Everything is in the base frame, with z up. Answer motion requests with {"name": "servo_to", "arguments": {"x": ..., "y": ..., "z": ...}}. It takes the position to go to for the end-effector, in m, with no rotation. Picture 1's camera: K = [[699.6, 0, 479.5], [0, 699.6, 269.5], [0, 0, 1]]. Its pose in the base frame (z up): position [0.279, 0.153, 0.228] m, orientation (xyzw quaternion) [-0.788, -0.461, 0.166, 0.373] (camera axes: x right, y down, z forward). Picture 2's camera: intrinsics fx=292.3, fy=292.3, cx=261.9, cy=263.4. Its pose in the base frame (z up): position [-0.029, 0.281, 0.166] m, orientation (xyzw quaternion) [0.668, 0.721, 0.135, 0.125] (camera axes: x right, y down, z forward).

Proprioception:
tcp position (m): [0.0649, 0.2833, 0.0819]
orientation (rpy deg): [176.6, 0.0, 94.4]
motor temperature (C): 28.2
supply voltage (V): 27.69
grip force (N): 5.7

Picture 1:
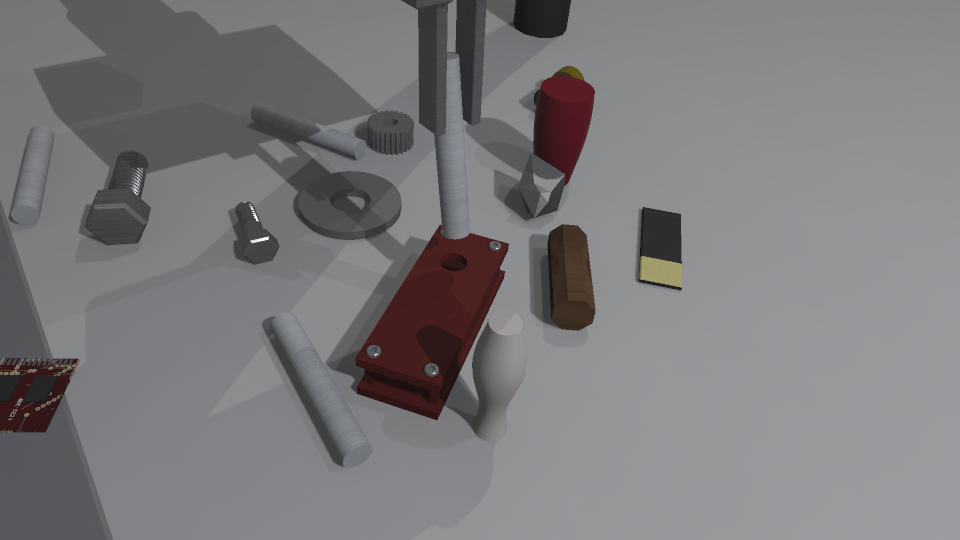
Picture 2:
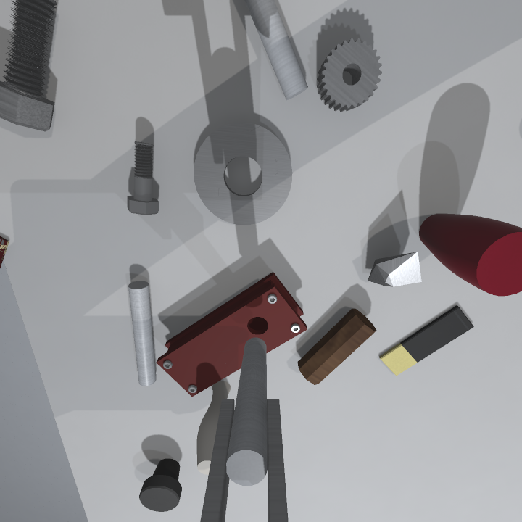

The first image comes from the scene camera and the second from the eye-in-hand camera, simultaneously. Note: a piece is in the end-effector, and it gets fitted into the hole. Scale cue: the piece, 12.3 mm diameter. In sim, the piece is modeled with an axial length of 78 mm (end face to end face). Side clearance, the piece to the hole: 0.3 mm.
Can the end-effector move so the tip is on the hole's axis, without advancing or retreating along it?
{"name": "servo_to", "arguments": {"x": 0.0632, "y": 0.2841, "z": 0.0819}}
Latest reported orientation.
[176.6, 0.0, 94.4]
